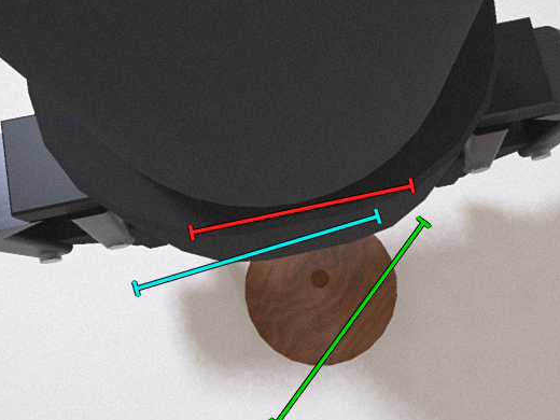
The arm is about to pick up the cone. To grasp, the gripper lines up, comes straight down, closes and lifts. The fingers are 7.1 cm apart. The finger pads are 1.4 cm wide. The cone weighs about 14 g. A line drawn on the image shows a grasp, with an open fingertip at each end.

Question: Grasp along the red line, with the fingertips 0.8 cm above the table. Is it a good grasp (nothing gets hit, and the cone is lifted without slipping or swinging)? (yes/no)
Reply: no
